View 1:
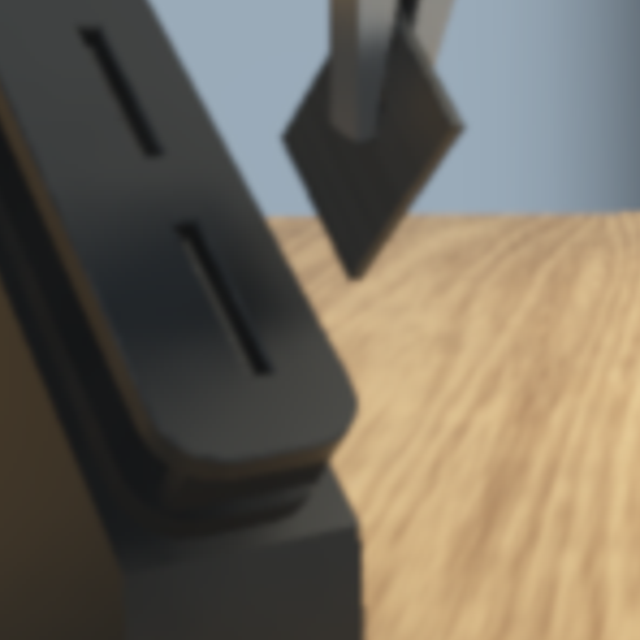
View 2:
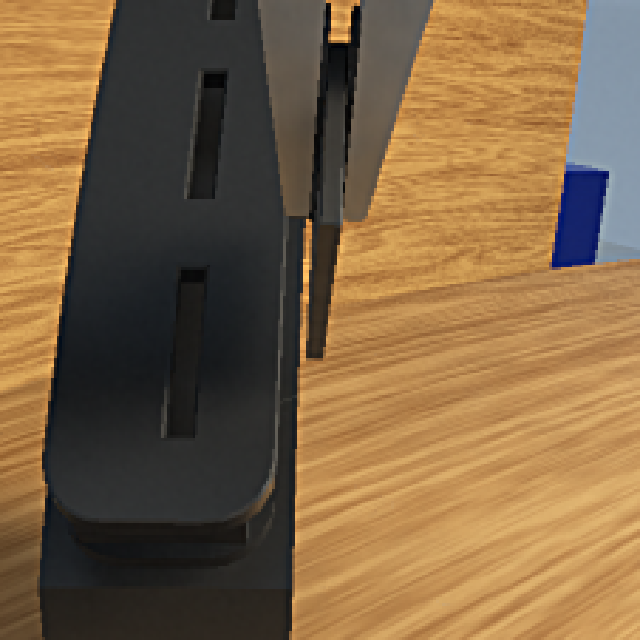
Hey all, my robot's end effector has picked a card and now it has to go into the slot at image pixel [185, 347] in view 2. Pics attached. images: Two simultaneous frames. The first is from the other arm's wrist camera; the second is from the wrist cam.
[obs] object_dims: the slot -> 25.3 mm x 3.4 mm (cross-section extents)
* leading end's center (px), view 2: (317, 275)
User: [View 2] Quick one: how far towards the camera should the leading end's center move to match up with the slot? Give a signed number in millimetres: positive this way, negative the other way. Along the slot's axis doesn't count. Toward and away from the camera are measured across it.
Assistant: 7.1
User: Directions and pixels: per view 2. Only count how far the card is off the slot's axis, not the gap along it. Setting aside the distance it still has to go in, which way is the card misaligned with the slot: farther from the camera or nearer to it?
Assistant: Farther
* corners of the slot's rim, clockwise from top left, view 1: (174, 222), (196, 220), (273, 371), (250, 375)
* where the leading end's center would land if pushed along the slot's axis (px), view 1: (304, 236)
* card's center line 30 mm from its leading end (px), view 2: (333, 137)
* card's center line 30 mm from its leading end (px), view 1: (411, 60)
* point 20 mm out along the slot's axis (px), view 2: (175, 259)
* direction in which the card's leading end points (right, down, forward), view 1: [-0.37, 0.62, 0.69]
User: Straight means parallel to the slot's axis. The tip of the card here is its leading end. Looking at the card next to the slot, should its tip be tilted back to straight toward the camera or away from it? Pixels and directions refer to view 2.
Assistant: Its tip should be tilted back toward the camera.
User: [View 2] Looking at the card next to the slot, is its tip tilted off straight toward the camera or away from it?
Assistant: Its tip is tilted off away from the camera.
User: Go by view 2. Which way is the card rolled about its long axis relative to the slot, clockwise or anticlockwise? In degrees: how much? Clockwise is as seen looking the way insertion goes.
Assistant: 0°
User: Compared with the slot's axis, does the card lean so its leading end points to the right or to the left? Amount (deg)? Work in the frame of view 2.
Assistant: 0°
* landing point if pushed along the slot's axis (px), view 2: (315, 299)
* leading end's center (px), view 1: (319, 208)
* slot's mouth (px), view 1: (222, 294)
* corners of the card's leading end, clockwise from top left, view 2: (312, 197), (328, 198), (323, 360), (305, 360)
